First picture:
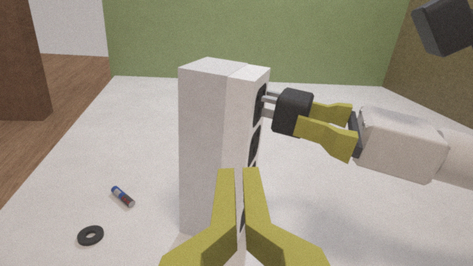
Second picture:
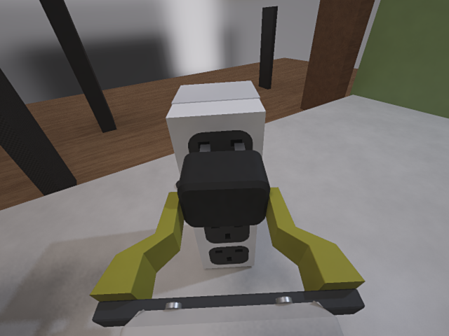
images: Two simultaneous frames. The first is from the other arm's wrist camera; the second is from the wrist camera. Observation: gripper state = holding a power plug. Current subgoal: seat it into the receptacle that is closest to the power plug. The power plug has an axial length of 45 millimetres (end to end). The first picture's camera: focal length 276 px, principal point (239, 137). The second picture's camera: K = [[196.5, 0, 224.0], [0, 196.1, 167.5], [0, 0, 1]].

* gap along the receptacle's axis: 2.5 mm
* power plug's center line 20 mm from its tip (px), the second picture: (223, 176)
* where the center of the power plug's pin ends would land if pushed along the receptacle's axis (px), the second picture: (222, 155)
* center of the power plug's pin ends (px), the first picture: (262, 104)
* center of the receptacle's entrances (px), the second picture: (221, 156)
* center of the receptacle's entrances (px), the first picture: (259, 104)
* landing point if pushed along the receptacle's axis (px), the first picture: (260, 104)
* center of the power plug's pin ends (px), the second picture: (222, 157)
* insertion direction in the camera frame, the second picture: [-0.03, -0.61, 0.79]
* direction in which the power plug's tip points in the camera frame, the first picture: [-0.94, -0.26, 0.23]
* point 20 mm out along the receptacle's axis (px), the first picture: (280, 108)

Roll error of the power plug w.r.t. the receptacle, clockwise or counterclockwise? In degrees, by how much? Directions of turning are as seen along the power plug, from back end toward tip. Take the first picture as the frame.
1° clockwise

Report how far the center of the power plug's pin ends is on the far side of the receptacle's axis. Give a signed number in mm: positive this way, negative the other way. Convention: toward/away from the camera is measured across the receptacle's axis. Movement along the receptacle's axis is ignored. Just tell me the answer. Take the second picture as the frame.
-0.6
